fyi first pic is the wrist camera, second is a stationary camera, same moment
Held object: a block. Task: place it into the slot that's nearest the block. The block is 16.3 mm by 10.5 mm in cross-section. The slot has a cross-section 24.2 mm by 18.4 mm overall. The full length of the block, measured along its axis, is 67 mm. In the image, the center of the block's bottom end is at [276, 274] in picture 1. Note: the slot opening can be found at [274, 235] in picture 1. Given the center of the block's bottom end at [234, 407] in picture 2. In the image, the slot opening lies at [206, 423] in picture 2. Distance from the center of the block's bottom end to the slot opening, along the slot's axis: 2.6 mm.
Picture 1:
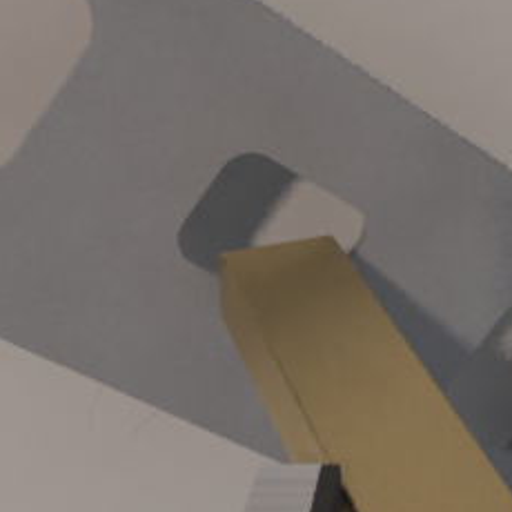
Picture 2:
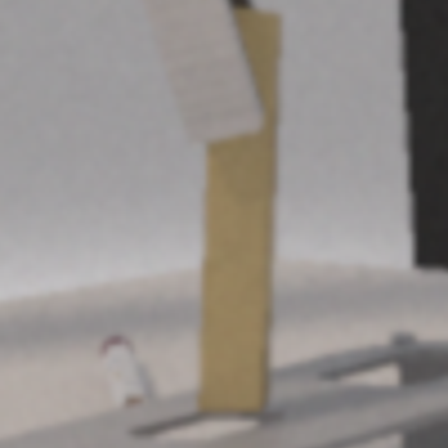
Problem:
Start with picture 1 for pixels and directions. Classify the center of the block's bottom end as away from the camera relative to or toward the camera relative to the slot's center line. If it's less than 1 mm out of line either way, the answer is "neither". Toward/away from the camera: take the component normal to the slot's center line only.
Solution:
away
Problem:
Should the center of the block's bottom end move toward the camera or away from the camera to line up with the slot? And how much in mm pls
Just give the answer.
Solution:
toward, 4 mm
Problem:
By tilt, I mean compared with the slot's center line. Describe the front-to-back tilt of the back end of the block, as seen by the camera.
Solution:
Leaning away from the camera
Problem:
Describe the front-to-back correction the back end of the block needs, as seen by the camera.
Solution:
Leaning toward the camera
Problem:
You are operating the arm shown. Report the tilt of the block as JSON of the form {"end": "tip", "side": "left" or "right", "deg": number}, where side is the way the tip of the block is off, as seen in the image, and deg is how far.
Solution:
{"end": "tip", "side": "left", "deg": 3}
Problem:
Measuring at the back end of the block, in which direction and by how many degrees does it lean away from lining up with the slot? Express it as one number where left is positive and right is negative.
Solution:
-3°
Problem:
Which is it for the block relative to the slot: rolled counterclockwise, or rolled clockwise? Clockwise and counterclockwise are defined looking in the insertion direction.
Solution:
counterclockwise
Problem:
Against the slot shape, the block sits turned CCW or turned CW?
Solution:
CCW
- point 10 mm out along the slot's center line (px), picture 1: [290, 267]
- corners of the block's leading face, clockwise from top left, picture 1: [221, 253], [330, 235], [328, 294], [222, 313]
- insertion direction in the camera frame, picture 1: [-0.32, -0.38, 0.87]
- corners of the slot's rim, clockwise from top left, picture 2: [115, 433], [215, 407], [296, 414], [197, 441]
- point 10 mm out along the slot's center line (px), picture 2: [203, 365]
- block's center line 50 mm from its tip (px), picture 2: [244, 113]
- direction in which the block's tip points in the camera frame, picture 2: [-0.04, 1.00, 0.02]
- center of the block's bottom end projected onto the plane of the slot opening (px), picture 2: [235, 422]
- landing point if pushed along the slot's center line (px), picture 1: [272, 266]
